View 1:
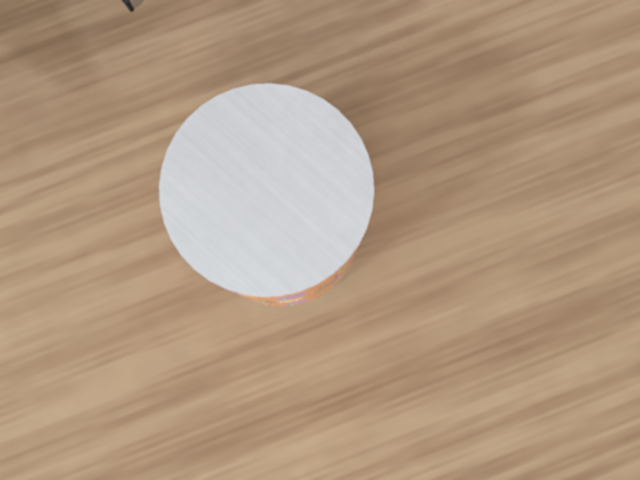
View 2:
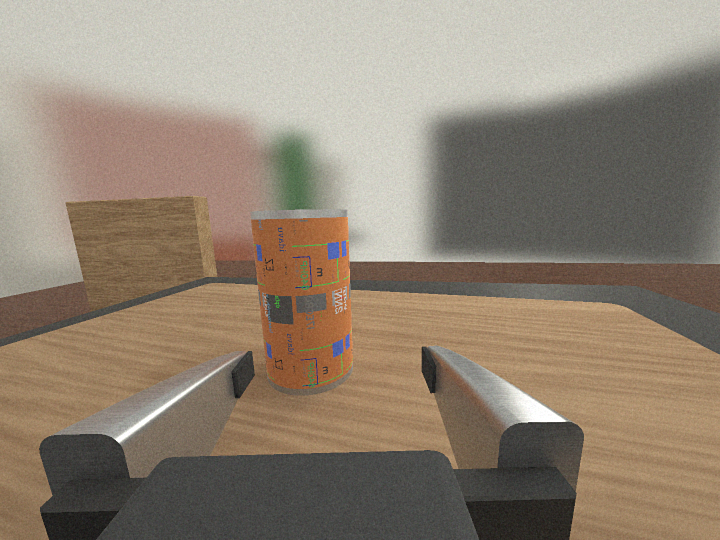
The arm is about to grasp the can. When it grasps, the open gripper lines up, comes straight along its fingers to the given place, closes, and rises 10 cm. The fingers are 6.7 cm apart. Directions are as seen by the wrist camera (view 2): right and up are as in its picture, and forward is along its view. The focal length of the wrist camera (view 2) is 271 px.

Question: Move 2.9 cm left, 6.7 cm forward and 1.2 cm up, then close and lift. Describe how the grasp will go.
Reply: A finger catches its edge, and pushes it aside.

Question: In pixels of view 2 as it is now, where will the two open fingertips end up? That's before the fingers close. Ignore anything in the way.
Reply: (250, 308) and (353, 306)

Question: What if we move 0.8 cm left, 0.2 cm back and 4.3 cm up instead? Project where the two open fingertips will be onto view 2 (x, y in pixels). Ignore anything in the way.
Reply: (231, 256) and (402, 251)

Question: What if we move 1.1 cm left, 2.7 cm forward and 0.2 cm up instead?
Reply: (253, 340) and (387, 337)
